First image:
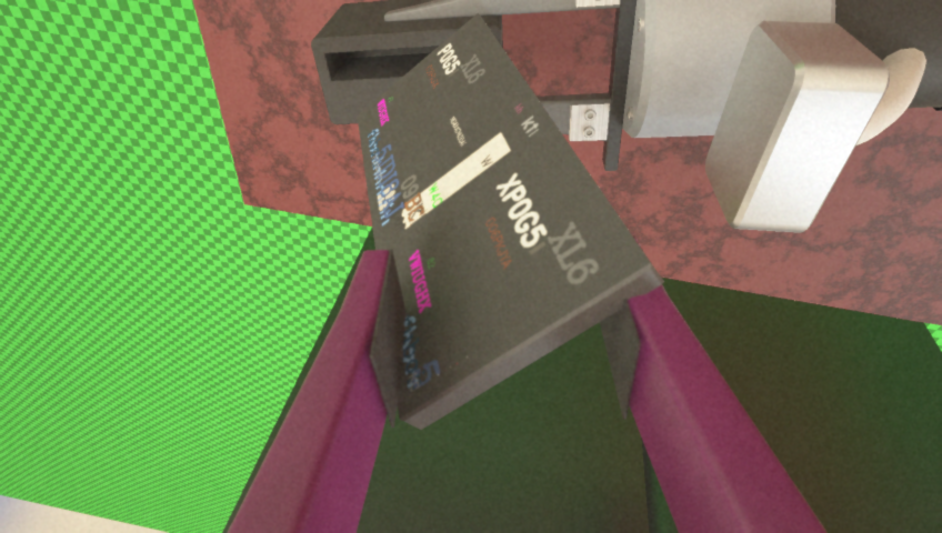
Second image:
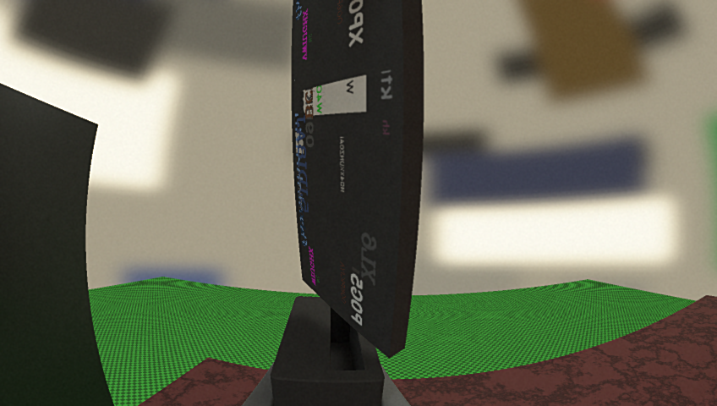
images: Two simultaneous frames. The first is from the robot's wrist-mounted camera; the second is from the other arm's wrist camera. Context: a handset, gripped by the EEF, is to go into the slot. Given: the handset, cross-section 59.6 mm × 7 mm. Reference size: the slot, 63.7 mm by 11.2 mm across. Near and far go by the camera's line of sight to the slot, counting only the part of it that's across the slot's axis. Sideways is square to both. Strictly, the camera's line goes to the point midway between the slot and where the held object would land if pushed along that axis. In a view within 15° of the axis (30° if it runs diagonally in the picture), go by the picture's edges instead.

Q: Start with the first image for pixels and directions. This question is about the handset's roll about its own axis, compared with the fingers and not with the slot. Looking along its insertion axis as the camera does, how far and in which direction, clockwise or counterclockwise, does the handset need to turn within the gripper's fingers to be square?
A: It needs to turn 31° clockwise in the fingers.
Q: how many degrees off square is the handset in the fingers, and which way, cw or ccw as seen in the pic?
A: 31° ccw
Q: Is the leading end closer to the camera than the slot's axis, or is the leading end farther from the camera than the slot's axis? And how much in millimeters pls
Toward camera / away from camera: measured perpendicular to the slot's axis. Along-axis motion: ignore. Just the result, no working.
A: closer, 3.1 mm
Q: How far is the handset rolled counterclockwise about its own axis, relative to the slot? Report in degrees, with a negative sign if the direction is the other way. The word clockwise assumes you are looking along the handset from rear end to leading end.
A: 32
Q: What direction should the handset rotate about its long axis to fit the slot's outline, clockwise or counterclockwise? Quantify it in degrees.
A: clockwise, 32°
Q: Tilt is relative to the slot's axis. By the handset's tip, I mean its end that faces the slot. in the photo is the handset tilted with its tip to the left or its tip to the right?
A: left
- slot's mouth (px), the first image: (405, 62)
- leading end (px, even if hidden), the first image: (420, 72)
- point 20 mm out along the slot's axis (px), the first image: (398, 82)
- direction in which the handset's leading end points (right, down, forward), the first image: [-0.21, -0.66, 0.72]
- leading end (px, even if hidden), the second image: (344, 311)
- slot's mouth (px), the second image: (343, 327)
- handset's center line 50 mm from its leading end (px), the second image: (341, 185)
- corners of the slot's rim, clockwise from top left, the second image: (330, 300), (351, 300), (365, 369), (330, 369)
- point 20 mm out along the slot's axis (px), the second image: (345, 284)
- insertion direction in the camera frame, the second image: [-0.05, 1.00, 0.04]
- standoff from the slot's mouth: 10.9 mm
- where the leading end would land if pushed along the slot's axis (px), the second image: (343, 335)
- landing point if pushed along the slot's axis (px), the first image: (424, 62)
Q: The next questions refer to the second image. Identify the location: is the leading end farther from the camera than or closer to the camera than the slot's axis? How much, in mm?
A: closer, 7.3 mm
